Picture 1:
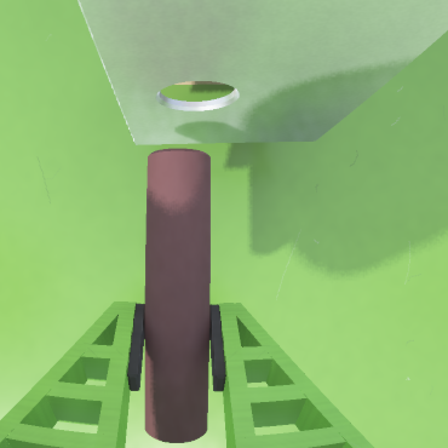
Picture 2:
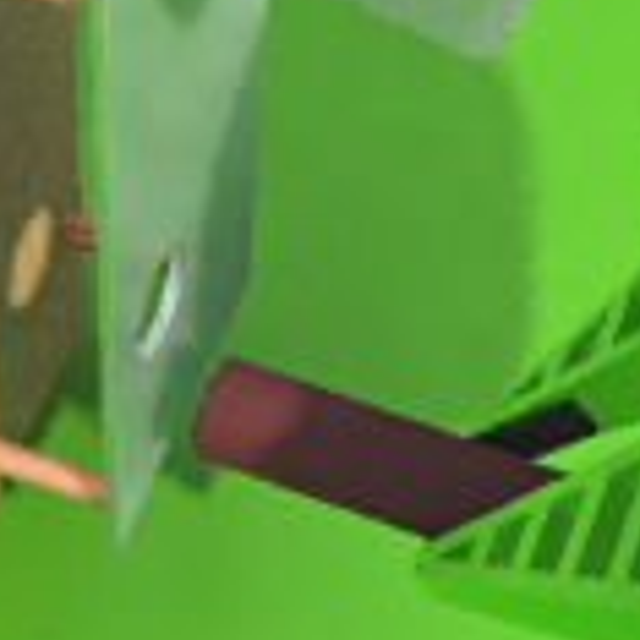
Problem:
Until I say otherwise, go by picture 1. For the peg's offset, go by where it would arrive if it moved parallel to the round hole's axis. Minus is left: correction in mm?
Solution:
4.5 mm
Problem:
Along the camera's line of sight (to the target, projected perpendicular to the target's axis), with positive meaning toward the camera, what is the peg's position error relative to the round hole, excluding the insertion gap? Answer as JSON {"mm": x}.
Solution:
{"mm": -14.9}
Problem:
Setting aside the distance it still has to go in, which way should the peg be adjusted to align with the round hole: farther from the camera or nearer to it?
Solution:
Nearer
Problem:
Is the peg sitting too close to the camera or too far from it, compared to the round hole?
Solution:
Too far
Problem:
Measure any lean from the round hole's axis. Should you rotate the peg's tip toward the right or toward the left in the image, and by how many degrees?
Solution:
Toward the left, 2°
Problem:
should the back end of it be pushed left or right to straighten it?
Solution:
right
